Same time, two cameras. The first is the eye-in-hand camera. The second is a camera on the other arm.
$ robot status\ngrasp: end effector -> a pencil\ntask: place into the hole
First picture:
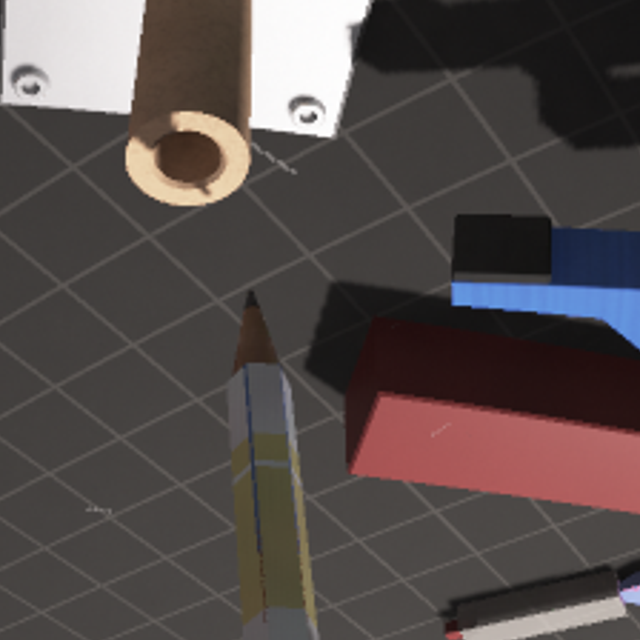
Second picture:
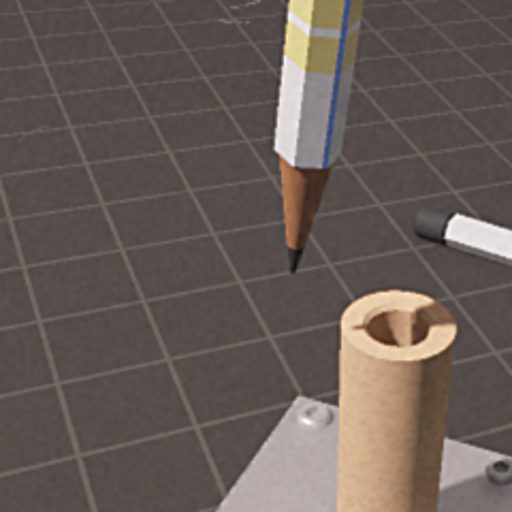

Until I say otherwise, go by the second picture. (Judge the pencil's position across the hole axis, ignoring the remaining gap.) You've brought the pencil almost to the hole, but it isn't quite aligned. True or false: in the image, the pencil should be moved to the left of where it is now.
False
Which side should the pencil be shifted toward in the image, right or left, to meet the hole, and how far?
Right, 13.6 mm
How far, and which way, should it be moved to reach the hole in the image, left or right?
13.6 mm right
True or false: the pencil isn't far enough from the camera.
True
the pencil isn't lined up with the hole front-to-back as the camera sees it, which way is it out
forward, toward the camera
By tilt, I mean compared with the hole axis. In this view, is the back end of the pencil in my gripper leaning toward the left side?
No
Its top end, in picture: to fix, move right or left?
left
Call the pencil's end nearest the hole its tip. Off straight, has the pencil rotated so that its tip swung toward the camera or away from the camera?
Away from the camera
